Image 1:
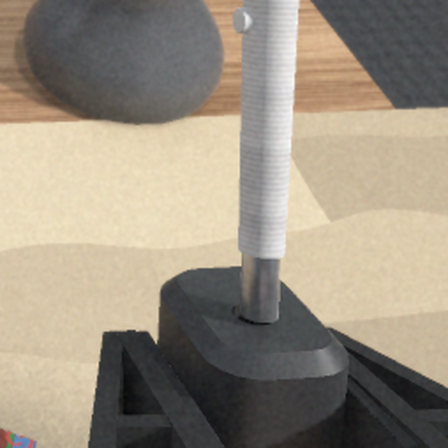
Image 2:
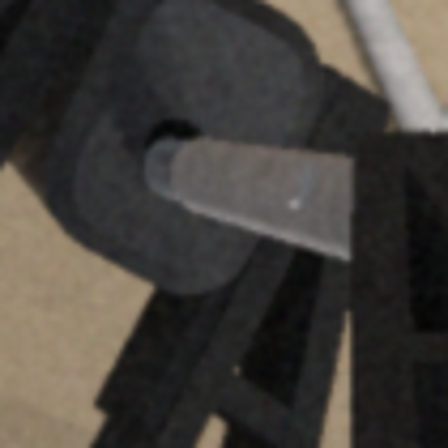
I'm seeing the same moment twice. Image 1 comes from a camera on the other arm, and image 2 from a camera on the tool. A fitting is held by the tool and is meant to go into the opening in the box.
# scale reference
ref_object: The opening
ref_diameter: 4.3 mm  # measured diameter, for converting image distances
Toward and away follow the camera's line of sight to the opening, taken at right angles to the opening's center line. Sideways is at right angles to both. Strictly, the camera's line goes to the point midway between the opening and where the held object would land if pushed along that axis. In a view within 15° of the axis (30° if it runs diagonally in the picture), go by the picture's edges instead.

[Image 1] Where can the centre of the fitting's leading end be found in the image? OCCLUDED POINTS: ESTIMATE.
[258, 316]

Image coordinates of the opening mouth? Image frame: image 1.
[253, 314]

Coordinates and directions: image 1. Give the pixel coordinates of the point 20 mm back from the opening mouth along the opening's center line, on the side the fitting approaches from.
[266, 134]

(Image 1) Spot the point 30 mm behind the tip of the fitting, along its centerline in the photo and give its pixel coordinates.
[269, 28]

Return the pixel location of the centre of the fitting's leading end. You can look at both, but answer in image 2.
[170, 168]

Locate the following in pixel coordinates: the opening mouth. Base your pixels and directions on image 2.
[176, 151]

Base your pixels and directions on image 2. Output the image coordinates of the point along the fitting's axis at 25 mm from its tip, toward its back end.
[310, 199]

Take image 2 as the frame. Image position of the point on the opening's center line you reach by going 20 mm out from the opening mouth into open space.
[250, 215]

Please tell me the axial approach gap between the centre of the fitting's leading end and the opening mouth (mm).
0.5 mm

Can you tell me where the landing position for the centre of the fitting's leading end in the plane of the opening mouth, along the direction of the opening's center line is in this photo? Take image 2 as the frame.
[169, 167]

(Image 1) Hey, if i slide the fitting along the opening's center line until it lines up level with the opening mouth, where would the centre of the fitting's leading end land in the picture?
[258, 320]

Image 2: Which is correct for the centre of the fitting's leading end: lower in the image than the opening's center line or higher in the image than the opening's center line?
Lower

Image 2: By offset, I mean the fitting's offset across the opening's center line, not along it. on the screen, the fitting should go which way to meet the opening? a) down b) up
b

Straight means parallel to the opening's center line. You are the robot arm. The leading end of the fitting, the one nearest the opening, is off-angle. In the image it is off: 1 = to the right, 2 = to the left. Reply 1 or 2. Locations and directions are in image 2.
2

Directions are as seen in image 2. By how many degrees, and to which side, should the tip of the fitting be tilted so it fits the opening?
6.5° to the right

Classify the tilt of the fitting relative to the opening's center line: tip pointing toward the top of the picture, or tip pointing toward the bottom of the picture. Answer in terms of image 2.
Down
